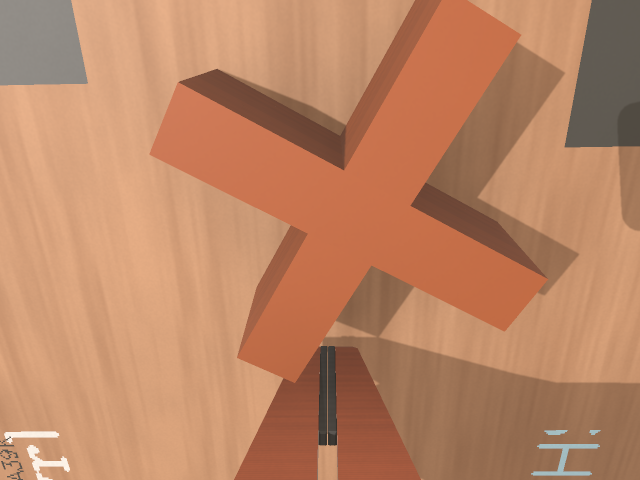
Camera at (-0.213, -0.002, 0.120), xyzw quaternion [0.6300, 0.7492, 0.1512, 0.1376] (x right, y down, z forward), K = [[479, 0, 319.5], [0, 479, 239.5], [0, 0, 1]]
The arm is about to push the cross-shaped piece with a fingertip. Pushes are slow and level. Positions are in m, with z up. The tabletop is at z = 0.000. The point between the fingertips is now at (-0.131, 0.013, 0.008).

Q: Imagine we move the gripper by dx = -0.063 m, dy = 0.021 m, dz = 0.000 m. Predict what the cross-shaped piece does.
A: It slides, and turns counterclockwise by about 25° (seen from above).
